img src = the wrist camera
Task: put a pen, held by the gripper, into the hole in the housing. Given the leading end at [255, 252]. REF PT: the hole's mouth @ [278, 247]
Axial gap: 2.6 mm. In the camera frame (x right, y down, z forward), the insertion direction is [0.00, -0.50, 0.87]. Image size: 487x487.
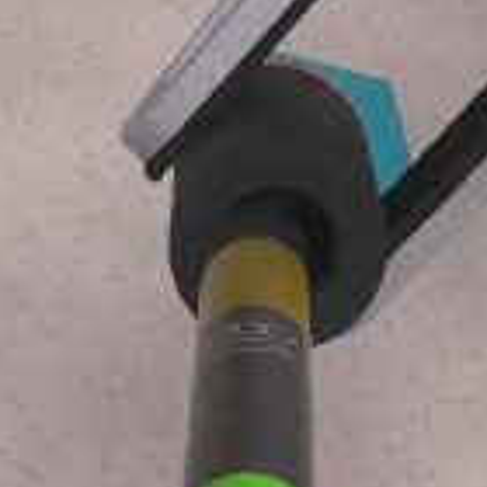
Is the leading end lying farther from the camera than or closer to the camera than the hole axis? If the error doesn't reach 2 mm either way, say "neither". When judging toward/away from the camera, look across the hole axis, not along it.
neither
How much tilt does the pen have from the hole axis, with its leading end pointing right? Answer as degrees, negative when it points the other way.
1
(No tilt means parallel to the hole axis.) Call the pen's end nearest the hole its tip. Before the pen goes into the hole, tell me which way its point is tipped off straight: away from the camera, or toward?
Toward
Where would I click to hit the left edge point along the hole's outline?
[223, 251]
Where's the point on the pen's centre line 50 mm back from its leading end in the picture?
[250, 453]
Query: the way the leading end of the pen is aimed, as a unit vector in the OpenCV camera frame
[0.02, -0.52, 0.85]
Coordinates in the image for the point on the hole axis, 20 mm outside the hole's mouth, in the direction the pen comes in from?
[282, 310]
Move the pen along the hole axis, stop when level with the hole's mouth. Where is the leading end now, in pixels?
[255, 244]
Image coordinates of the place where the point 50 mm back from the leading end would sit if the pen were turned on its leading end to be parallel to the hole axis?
[263, 436]
